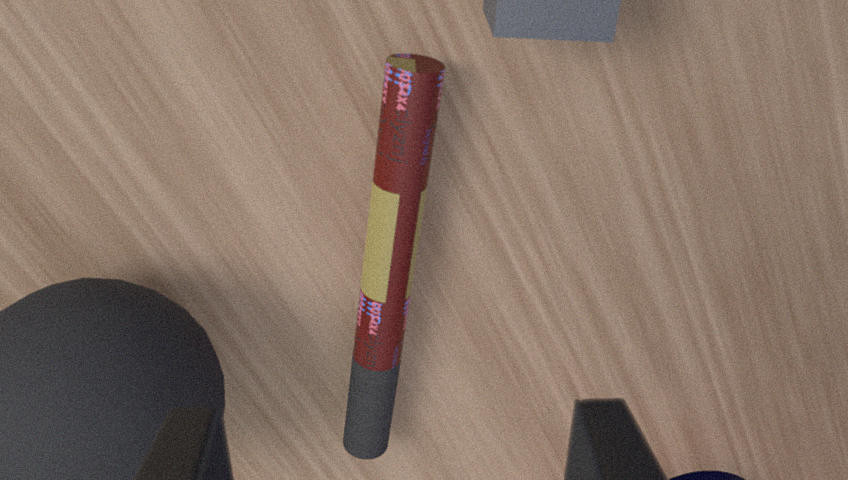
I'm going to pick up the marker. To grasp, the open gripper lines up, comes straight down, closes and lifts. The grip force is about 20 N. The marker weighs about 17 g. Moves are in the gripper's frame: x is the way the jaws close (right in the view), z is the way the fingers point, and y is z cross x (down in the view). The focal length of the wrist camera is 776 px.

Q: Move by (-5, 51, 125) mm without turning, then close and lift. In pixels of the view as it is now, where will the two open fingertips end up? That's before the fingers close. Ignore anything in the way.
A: (307, 278) and (458, 276)

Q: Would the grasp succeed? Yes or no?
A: Yes

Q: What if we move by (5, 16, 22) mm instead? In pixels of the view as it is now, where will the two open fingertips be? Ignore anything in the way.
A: (292, 436) and (558, 430)

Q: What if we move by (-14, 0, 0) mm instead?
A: (132, 471) and (469, 463)

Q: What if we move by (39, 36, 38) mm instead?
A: (476, 445) and (700, 440)

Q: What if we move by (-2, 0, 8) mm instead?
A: (230, 426) and (544, 419)
